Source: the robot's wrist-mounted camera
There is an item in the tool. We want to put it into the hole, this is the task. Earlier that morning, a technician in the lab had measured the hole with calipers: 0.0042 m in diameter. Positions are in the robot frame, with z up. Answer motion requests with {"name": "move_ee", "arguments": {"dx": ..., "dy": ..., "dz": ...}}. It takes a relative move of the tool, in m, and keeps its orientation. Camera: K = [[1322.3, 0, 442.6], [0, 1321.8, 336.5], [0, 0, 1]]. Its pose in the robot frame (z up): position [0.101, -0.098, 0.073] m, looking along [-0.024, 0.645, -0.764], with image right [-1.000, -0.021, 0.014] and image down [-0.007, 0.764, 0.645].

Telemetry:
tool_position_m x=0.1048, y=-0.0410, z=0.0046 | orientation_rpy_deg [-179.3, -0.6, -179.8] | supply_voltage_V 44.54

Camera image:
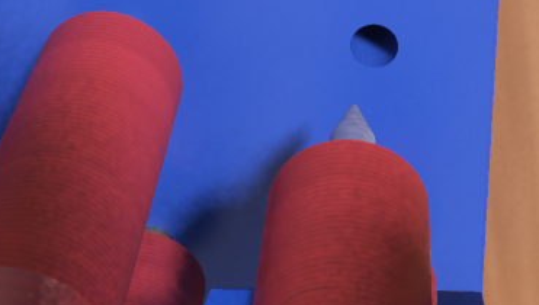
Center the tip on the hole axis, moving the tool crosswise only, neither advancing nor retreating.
{"name": "move_ee", "arguments": {"dx": -0.0013, "dy": 0.0000, "dz": 0.0000}}
